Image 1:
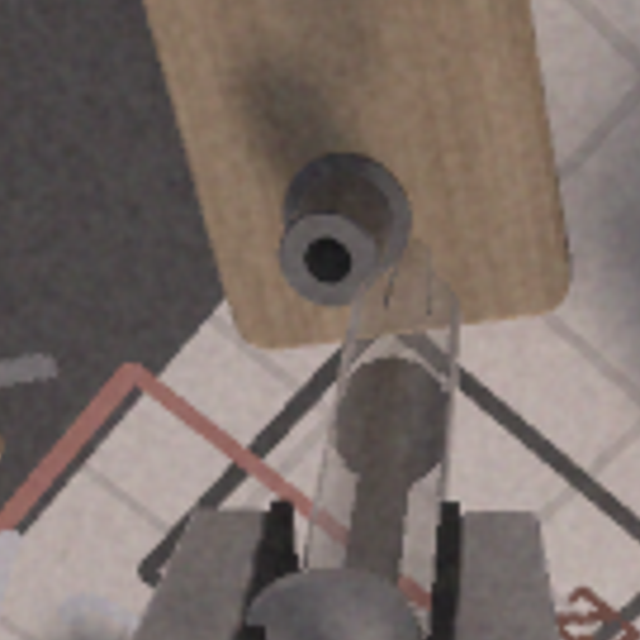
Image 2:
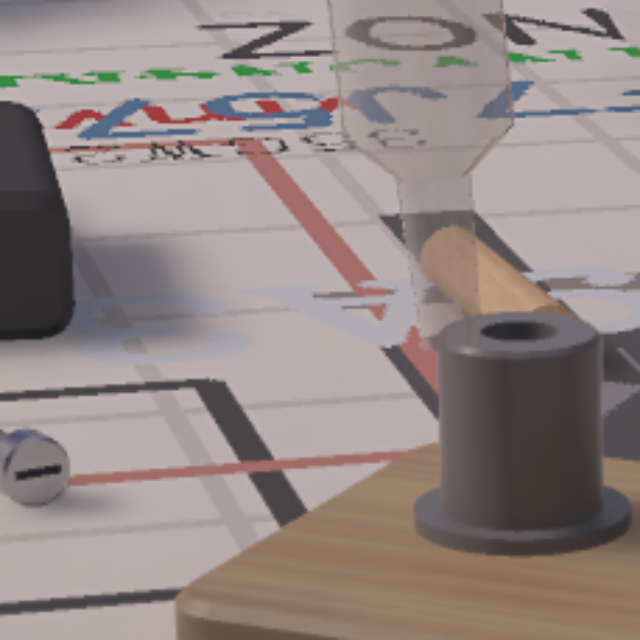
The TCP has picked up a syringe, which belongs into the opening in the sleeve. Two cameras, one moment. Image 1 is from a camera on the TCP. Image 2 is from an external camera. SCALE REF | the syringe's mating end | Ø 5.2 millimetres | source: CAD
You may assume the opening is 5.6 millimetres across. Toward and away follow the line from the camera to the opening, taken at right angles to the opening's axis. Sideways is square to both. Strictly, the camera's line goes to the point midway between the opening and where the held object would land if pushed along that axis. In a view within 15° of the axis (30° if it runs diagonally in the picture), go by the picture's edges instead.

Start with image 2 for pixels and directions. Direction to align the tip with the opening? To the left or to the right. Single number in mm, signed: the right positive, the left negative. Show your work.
Tip at (451, 343), opening at (519, 331)
Gap along the axis ≈ 1.6 mm
Pushed straight in, it lands at (451, 366)
Its miss has a component of 68.3 px to the left
Scale that way ≈ 14.31 px/mm
Offset = 68.3 / 14.31 = 4.8 mm
=> 4.8
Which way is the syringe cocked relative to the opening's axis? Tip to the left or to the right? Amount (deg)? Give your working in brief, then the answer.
Tip at (451, 343)
20 mm back along its center line: (420, 56)
If it were straight, that would be at (444, 53)
The difference has a component of 23.8 px to the left
At about 14.98 px/mm, that's 23.8 / 14.98 = 1.6 mm
Its rear end leans asin(1.6 / 20) = 5° that way, so its tip points to the right
=> right, 5 degrees
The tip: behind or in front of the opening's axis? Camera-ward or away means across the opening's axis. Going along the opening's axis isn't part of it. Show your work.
Image 2: tip at (451, 343), opening at (519, 331)
Image 1: tip at (414, 256), opening at (328, 260)
Let g be the gap along the axis, d the offset away from image 2's camera, and s the offset to the right in image 2
s ≈ -4.8 mm
In image 2 it looks -0.8 mm out along the axis: 0.97 g + 0.26 d = -0.8
In image 1 it looks -4.7 mm out along the axis: 0.41 g + 0.81 d - 0.43 s = -4.7
Solving: g = 1.6 mm, d = -9.2 mm
=> in front
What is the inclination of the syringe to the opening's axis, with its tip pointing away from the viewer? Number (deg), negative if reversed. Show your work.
If it were straight, the syringe would be seen about 75° from end-on
It's seen about 73° from end-on
Its rear end leans 75 - 73 = 2° toward the viewer, so its tip points away from the viewer
=> 2
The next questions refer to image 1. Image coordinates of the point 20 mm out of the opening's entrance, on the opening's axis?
(295, 332)
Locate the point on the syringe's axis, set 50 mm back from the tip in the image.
(381, 496)
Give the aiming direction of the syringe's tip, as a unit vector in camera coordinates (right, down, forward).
[0.02, -0.60, 0.80]
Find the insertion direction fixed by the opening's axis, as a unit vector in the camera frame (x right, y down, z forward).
[0.08, -0.56, 0.82]
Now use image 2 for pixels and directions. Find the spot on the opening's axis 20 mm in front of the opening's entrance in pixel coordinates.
(514, 50)
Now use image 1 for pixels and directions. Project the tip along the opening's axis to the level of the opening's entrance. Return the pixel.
(416, 251)
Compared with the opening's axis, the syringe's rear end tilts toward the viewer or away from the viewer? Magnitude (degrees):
away, 1 degree
